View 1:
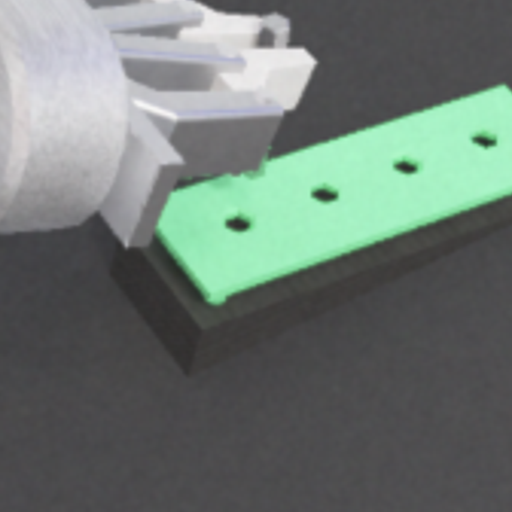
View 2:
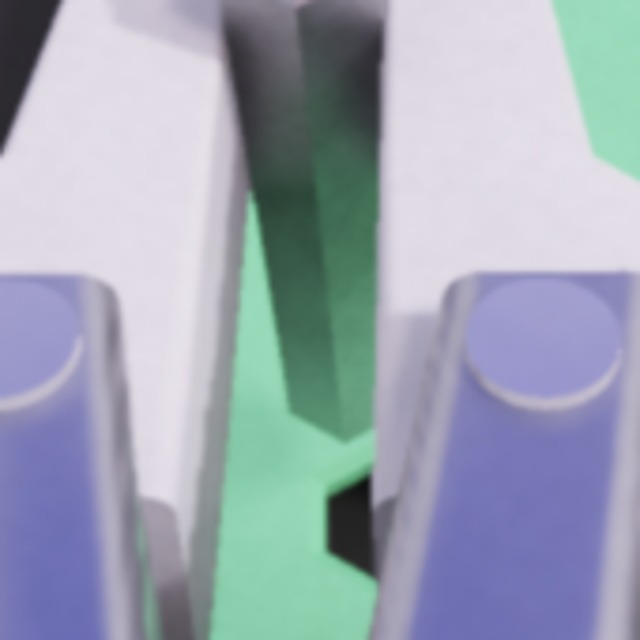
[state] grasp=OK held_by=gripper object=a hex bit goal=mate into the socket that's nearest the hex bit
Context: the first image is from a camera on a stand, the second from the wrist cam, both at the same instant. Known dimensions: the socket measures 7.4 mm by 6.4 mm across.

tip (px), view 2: (346, 385)
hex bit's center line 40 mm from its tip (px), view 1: (274, 31)
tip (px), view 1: (251, 171)
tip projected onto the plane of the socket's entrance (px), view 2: (355, 472)
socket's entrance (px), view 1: (238, 219)
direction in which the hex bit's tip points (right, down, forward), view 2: [0.01, 0.51, 0.86]
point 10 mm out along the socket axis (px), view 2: (375, 450)
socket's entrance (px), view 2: (380, 514)
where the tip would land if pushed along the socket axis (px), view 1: (244, 212)
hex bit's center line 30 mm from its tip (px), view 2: (316, 97)

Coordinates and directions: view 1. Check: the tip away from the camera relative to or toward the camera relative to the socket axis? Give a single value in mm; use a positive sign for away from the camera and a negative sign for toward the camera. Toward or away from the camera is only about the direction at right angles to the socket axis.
+2.6

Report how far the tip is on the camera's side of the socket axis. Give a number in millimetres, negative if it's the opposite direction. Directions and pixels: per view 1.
-2.6

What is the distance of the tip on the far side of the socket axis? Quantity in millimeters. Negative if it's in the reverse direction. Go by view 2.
+2.6

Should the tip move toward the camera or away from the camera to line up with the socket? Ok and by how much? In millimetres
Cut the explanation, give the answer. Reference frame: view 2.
toward, 2.6 mm
